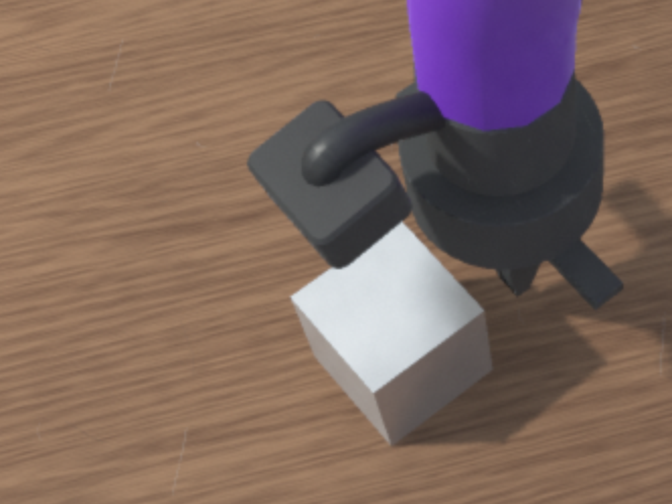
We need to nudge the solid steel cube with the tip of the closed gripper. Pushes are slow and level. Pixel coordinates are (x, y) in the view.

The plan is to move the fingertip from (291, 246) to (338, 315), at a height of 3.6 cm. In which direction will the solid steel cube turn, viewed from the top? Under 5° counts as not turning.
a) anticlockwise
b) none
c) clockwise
a
